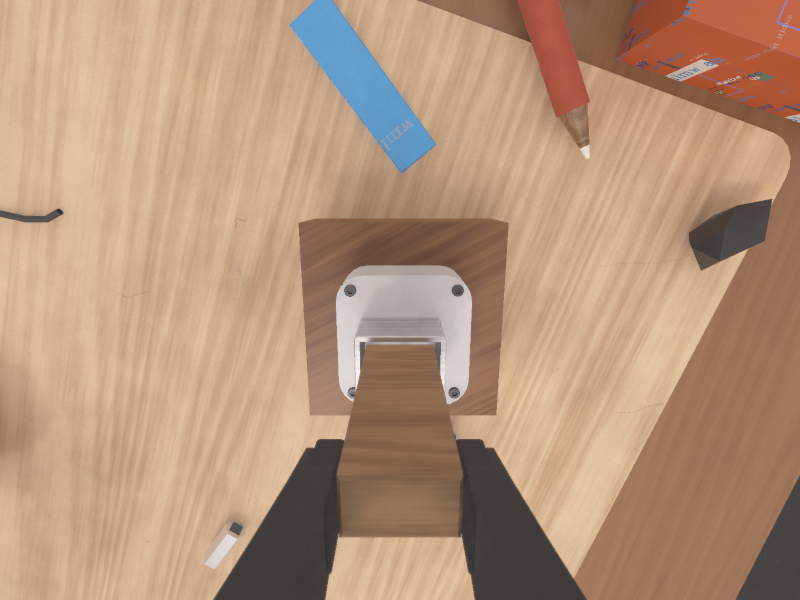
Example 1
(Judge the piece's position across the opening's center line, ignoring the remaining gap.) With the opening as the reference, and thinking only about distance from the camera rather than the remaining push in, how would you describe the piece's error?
Closer to the camera than the target
